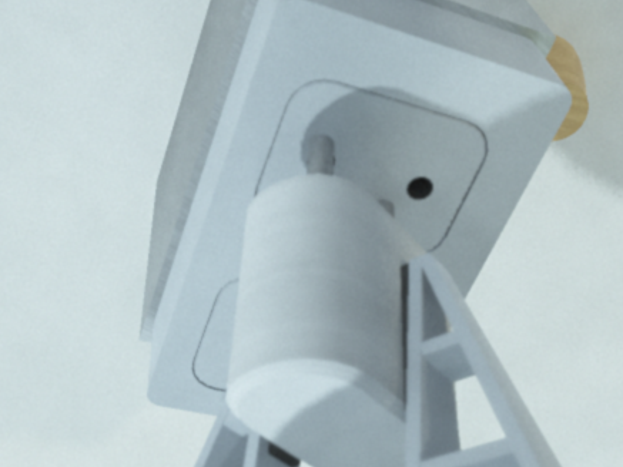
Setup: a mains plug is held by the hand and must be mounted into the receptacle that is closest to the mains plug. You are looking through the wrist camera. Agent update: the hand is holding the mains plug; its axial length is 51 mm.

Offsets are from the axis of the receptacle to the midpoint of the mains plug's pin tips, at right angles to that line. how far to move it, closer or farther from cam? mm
farther, 2 mm

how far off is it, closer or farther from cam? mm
closer, 2 mm

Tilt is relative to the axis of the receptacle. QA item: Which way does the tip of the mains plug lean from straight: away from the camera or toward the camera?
The tip leans 14° toward the camera.

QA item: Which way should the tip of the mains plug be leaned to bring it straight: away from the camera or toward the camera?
The tip should be leaned 14° away from the camera.

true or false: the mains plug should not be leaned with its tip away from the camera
false

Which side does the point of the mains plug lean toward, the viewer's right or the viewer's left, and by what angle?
The viewer's right, 10°

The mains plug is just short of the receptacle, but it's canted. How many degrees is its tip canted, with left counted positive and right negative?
-10°

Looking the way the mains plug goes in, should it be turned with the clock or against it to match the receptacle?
Against it

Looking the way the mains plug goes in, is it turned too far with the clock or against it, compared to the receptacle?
With it

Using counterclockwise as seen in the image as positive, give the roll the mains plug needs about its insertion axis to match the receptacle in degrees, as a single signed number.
34

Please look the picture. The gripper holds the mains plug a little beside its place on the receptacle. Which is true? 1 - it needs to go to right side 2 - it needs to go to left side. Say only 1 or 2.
1

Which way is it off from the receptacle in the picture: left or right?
Left

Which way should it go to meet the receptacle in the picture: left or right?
Right
